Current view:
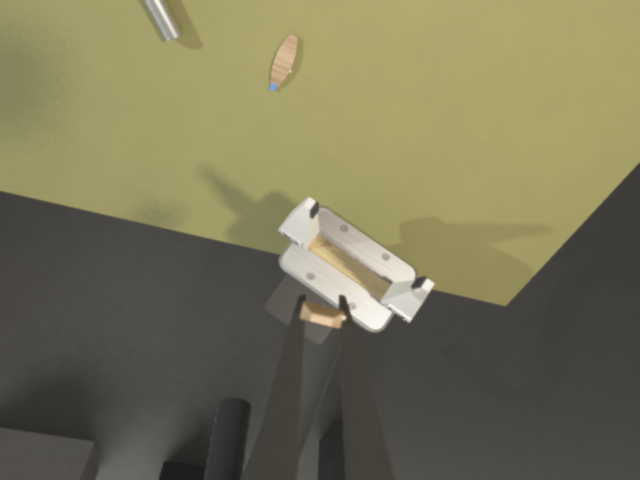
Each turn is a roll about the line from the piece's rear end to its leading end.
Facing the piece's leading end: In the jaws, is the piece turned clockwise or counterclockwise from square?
counterclockwise

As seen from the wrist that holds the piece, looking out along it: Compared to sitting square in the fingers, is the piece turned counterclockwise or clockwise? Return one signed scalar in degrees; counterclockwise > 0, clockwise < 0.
-13
